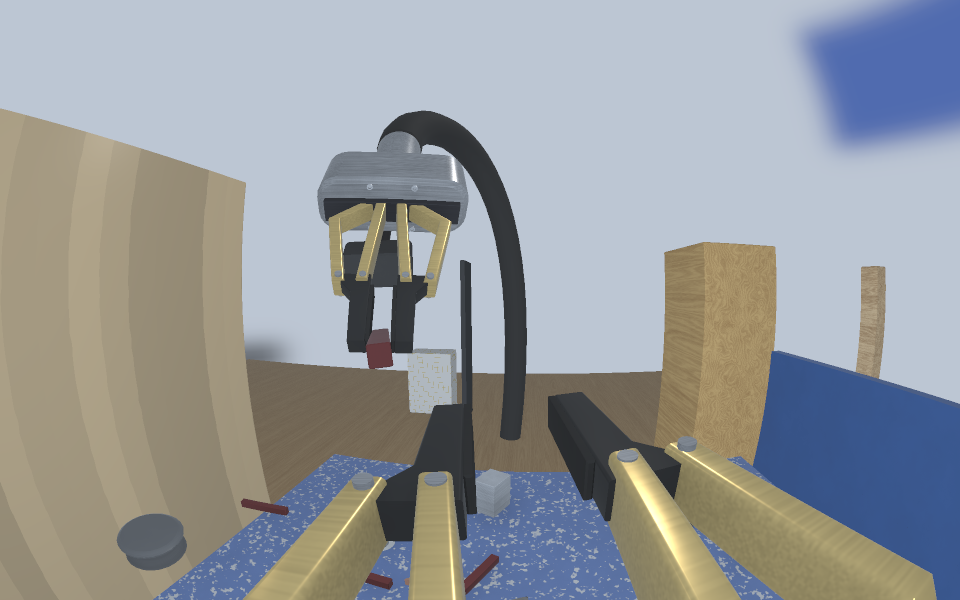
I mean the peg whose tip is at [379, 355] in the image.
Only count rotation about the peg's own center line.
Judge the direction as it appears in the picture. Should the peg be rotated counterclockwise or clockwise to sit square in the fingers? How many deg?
Clockwise, 8°
